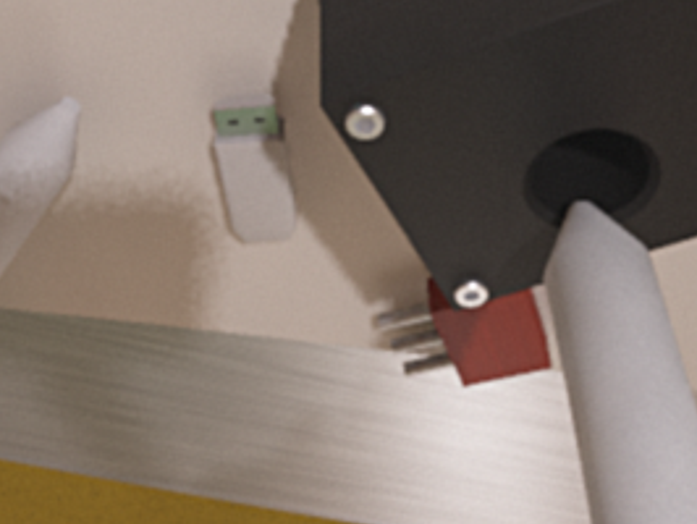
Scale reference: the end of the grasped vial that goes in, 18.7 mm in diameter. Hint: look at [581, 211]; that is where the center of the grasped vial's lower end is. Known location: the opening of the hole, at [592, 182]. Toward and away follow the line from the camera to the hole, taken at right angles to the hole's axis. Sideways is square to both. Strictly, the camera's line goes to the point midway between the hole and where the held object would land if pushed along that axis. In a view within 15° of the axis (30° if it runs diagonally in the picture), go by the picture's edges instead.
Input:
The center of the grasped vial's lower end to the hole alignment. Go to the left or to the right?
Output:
Right

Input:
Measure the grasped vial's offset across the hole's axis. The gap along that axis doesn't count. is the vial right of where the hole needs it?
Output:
no

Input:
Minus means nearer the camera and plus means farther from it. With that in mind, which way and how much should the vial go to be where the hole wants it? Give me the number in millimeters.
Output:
-6 mm

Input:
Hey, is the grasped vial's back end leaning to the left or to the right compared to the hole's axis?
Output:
Right

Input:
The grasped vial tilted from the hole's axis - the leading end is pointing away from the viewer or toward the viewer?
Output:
Away

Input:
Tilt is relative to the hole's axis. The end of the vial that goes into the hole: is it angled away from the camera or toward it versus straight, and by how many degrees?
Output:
Away from the camera, 5°
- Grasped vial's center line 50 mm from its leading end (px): [636, 426]
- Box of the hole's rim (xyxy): [532, 135, 651, 224]
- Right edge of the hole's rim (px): [651, 168]
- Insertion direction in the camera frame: [-0.01, -0.83, 0.56]
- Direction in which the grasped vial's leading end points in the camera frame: [0.00, -0.77, 0.64]
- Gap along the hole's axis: 0 mm
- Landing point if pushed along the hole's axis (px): [581, 209]
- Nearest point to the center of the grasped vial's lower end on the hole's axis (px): [592, 183]
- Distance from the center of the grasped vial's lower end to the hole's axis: 7 mm
